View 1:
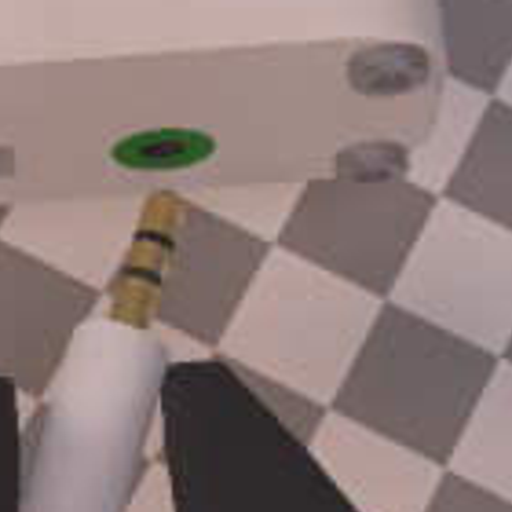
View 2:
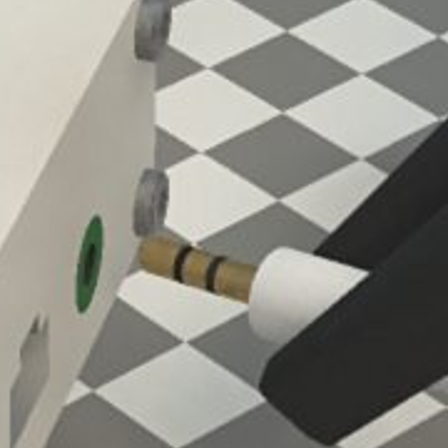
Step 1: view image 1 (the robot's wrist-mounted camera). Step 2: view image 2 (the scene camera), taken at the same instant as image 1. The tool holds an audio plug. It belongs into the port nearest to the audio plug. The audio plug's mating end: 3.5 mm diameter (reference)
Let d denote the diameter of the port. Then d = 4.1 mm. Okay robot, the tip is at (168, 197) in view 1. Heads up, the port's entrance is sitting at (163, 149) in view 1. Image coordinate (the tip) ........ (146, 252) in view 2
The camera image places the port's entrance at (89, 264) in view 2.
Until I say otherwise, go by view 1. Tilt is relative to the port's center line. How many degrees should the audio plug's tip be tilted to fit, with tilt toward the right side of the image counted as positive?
-19.8°
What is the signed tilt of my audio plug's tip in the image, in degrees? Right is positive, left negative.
19.8°
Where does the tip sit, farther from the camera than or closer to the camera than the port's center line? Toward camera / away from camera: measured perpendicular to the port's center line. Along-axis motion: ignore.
closer
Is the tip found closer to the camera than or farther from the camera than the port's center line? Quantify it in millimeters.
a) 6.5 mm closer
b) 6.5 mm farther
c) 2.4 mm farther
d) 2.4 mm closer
d
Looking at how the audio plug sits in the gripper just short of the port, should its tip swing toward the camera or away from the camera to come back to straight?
Its tip should swing 6.5° toward the camera.
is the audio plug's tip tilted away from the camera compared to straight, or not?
yes
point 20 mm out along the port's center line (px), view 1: (182, 370)
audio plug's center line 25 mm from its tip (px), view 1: (83, 467)
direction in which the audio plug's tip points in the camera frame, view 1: [0.26, -0.82, 0.51]
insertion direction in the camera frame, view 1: [-0.09, -0.90, 0.43]
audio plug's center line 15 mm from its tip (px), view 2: (283, 295)
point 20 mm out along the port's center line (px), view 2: (301, 299)
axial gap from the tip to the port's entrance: 5.4 mm
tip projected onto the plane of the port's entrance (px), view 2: (89, 242)
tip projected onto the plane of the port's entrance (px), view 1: (163, 138)
